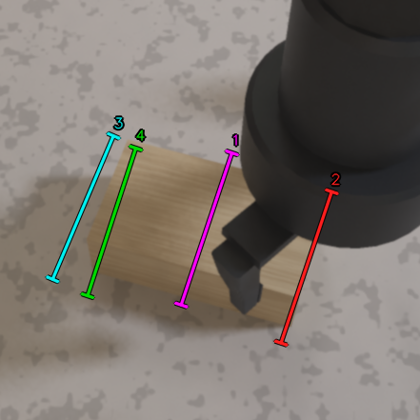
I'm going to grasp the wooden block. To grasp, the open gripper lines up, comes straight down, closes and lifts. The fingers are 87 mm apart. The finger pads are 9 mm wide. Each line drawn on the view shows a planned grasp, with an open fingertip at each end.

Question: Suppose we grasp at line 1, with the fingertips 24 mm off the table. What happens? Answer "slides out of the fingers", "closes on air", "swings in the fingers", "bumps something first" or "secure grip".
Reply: secure grip
